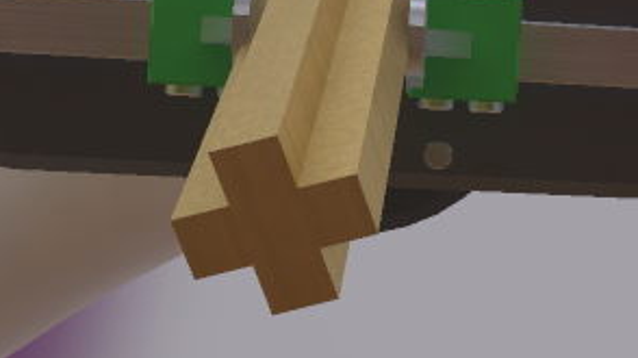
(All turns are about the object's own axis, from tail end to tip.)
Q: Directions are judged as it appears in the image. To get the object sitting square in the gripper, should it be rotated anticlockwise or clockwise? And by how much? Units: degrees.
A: Clockwise, 20°

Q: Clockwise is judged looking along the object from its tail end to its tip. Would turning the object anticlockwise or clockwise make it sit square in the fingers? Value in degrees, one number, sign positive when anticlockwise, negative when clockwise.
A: 20
